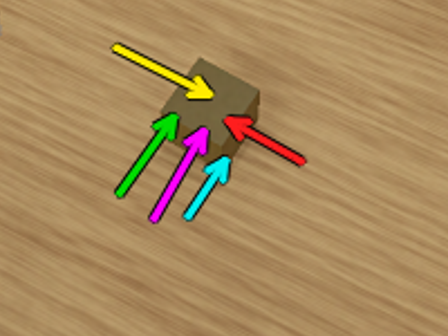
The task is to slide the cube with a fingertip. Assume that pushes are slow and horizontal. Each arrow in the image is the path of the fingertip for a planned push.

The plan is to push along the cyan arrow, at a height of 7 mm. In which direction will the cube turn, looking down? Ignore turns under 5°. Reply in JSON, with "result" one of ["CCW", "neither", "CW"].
{"result": "CCW"}
